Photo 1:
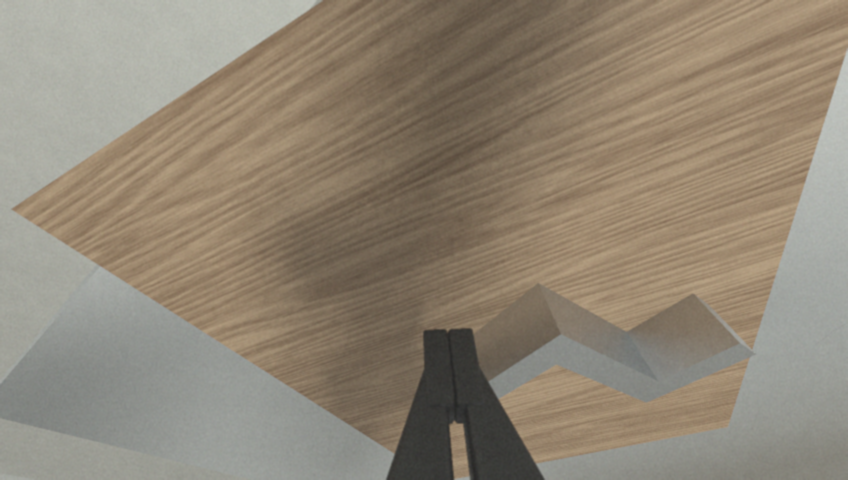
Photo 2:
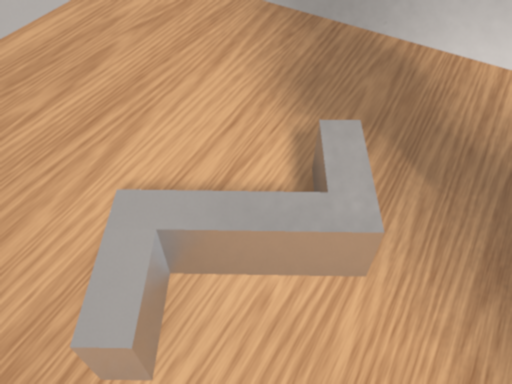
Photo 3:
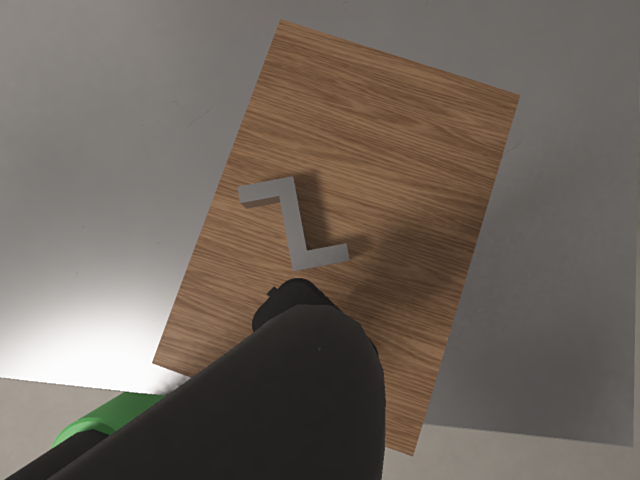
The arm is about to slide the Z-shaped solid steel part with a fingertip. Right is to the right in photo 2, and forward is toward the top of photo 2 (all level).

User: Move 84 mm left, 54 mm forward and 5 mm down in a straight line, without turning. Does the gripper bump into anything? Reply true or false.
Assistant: false
